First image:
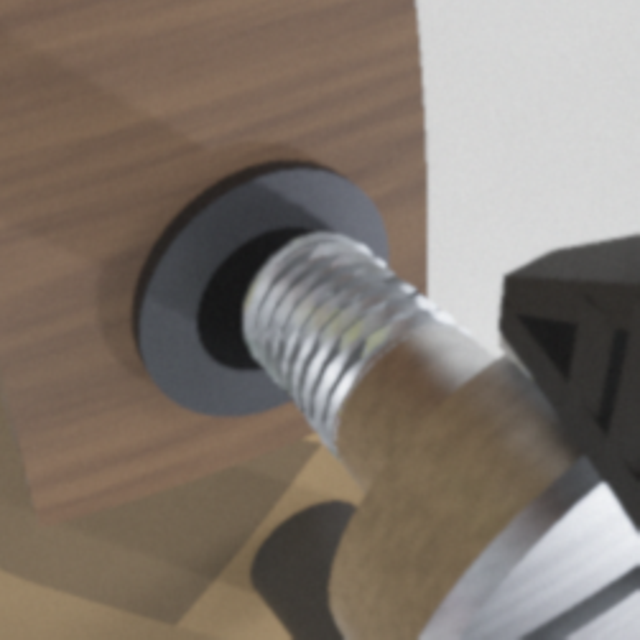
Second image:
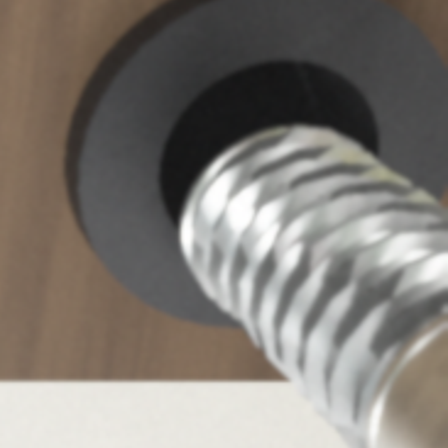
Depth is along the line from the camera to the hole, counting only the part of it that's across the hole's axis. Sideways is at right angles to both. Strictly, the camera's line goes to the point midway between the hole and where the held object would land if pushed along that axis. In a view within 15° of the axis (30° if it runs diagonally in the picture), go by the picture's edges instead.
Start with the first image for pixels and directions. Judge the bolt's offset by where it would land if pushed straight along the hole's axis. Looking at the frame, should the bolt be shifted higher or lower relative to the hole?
Lower
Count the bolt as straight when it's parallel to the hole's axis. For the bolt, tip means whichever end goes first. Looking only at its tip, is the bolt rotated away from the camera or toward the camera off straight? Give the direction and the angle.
Away from the camera, 2°
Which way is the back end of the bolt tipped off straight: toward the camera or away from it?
The back end is tipped toward the camera.
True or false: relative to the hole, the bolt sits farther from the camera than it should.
True
